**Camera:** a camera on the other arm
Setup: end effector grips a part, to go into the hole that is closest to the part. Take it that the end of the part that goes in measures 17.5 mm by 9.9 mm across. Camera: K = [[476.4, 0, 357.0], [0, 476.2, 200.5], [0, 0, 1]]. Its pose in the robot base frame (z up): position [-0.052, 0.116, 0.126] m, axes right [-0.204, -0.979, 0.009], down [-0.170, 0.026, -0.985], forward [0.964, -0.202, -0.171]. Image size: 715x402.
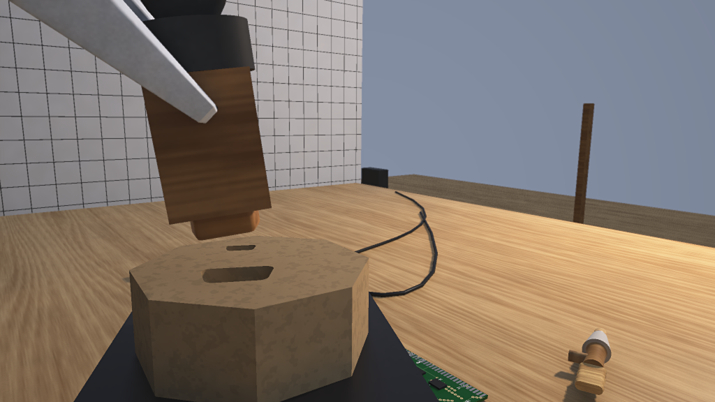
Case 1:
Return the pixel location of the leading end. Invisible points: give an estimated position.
[226, 231]
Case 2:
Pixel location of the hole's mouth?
[237, 274]
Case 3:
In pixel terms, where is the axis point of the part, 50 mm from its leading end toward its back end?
[190, 27]
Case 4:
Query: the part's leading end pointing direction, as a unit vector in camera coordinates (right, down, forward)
[0.12, 0.97, 0.20]
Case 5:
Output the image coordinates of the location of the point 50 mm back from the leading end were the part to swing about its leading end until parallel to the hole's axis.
[218, 27]
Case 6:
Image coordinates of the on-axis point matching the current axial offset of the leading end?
[235, 227]
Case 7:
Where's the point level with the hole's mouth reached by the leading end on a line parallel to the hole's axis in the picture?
[228, 280]
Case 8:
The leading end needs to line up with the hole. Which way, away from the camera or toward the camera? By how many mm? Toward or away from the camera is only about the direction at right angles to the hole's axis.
Away, 4.6 mm
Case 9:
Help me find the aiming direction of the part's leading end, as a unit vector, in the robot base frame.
[0.00, -0.13, -0.99]
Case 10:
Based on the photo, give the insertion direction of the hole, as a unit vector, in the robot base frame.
[0.00, 0.00, -1.00]
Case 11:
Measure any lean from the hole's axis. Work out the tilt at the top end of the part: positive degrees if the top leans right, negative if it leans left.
-7°
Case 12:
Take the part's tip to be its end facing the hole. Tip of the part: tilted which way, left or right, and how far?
7° to the right
